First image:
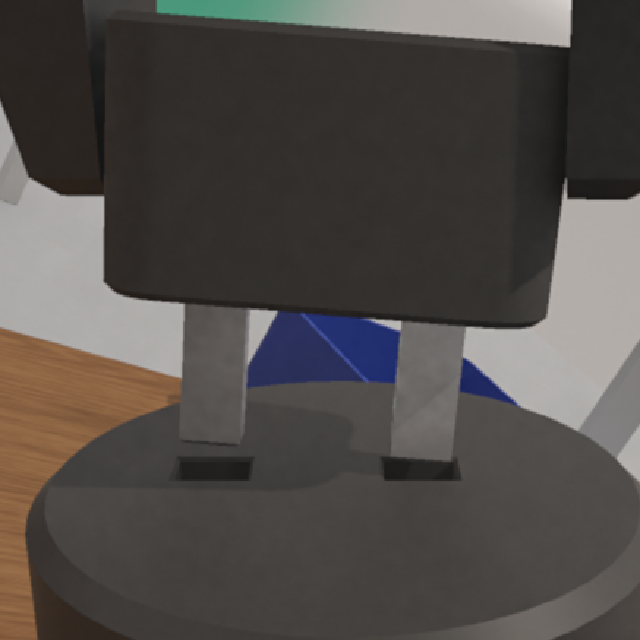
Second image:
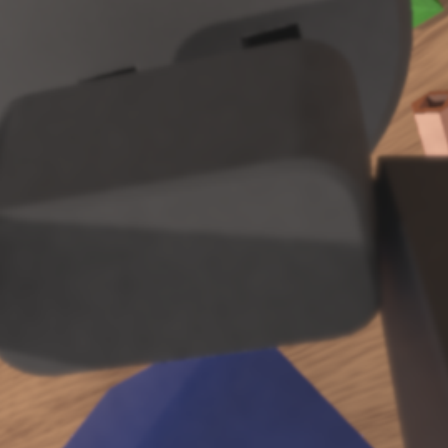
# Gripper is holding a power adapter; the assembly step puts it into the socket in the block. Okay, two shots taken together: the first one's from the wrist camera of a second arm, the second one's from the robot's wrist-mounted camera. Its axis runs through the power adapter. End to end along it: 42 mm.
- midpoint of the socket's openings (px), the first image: [316, 468]
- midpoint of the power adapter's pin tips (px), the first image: [315, 448]
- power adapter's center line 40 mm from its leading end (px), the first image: [345, 51]
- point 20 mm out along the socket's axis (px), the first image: [314, 285]
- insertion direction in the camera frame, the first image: [0.00, 0.92, 0.39]
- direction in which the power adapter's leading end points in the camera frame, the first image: [-0.08, 0.95, 0.31]
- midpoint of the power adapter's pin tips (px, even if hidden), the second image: [192, 78]
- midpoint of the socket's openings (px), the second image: [192, 71]
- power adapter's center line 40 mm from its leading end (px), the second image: [162, 271]
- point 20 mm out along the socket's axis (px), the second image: [188, 140]
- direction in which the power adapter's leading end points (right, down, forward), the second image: [0.12, -0.61, 0.78]
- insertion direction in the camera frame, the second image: [0.07, -0.54, 0.84]
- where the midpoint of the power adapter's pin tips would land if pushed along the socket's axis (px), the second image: [193, 71]
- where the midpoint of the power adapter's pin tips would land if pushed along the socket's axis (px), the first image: [315, 468]

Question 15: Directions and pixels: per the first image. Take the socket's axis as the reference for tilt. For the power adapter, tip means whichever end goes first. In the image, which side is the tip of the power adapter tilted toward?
Left

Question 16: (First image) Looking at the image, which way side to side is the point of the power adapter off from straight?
Left

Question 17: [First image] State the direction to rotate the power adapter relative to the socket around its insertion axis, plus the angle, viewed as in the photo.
counterclockwise, 2°

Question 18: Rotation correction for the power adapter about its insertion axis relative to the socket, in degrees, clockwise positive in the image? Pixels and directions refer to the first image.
-2

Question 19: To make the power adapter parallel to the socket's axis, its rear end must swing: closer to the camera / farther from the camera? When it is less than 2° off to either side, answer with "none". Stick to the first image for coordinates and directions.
closer

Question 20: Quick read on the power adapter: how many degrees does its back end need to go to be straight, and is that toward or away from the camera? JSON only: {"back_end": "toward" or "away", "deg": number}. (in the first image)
{"back_end": "toward", "deg": 4}

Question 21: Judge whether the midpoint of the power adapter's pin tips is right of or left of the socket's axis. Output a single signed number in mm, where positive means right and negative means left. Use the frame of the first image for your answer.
0

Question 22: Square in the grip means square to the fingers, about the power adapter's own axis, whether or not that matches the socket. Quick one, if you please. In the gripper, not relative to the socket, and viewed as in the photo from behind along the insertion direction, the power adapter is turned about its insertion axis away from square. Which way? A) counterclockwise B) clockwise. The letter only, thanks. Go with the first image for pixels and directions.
A

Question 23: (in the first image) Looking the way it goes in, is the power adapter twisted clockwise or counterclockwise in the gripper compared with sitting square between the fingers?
It's twisted counterclockwise in the gripper.

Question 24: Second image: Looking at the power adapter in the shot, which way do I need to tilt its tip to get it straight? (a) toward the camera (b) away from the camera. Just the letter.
b
